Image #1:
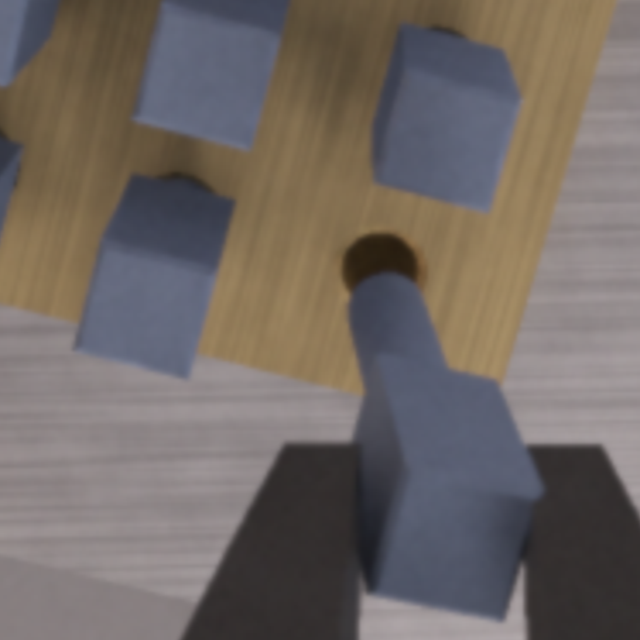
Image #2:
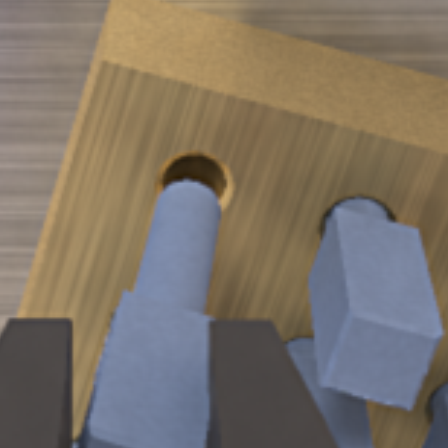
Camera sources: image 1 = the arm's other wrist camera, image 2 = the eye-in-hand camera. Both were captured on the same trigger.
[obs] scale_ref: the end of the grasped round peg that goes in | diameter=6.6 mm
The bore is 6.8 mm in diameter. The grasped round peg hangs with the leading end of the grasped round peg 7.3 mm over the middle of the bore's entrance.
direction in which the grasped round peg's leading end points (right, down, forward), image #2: [0.14, -0.35, 0.93]

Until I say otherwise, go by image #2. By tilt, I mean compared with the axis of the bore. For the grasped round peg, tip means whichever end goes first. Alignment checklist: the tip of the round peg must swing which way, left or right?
left

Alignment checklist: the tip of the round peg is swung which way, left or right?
right
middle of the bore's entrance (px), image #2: [194, 186]

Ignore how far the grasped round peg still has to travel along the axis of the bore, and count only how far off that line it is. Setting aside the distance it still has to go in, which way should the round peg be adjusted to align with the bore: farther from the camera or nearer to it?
Farther

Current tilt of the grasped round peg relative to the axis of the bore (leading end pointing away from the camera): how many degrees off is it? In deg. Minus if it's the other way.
0
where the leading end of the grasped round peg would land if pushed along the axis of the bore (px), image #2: [189, 176]
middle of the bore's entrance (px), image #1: [379, 272]
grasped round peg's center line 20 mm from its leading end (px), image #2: [165, 317]
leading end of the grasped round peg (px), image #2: [188, 210]
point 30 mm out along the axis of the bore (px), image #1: [382, 400]
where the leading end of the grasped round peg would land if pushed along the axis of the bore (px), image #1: [385, 284]
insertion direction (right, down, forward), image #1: [-0.03, -0.18, 0.98]
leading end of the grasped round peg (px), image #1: [386, 311]
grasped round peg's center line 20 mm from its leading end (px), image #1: [412, 399]
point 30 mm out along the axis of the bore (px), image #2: [190, 346]

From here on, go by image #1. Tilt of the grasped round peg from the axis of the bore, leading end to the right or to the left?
left

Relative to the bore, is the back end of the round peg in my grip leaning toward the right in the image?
Yes
